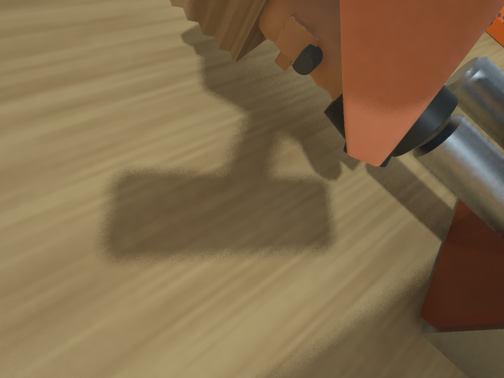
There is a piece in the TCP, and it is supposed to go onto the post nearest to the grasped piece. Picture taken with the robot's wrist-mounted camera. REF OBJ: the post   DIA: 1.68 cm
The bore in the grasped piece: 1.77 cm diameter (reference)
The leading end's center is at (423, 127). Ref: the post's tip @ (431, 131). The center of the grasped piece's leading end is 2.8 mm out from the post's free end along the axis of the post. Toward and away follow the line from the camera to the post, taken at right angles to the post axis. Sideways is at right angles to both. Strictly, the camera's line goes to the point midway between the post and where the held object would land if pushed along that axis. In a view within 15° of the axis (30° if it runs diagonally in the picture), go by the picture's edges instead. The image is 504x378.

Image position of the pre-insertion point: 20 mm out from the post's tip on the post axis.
(382, 85)

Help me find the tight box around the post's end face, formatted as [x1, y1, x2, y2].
[413, 114, 450, 147]

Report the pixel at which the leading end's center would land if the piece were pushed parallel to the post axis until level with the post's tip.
(430, 134)

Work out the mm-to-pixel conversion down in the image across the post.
3.8

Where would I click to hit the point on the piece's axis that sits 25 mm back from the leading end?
(360, 69)

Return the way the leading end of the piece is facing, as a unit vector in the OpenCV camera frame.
[0.74, 0.67, 0.03]

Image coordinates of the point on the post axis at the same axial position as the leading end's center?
(424, 125)
